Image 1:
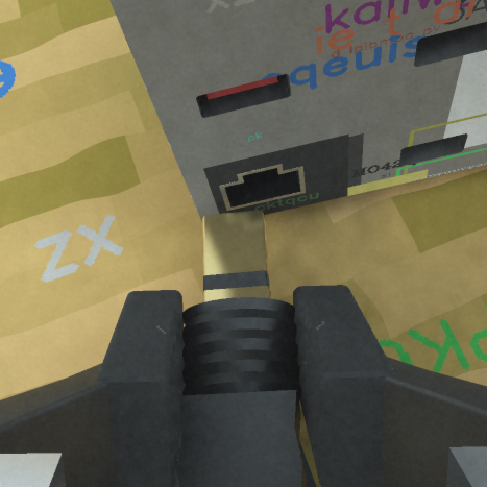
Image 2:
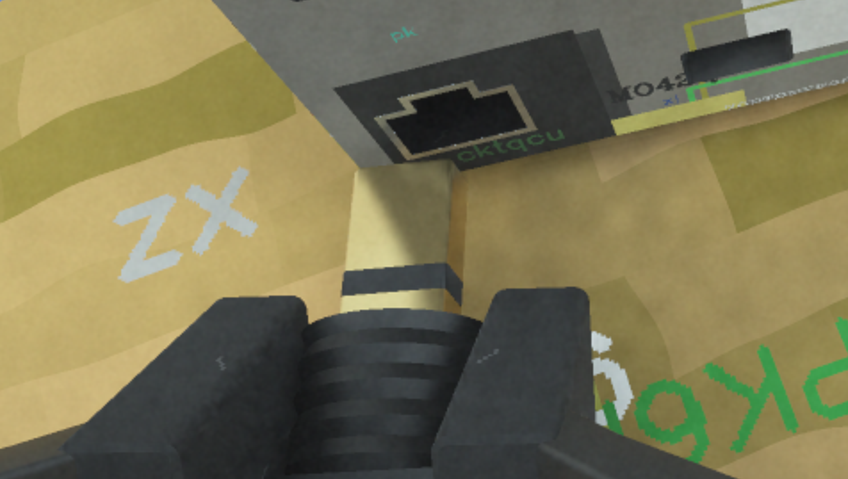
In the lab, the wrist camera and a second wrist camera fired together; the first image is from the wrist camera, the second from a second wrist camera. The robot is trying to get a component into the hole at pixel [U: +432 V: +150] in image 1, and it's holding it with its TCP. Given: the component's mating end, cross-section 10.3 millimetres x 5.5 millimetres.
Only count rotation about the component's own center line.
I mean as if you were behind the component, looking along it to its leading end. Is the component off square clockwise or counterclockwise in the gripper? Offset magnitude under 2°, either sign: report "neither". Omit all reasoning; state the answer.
Counterclockwise
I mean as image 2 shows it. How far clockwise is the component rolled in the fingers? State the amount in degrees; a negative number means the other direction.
-7.4
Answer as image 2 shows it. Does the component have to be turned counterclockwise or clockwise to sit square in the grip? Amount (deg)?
7.4° clockwise
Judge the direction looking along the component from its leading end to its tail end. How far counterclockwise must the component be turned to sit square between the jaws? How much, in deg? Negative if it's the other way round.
7.4
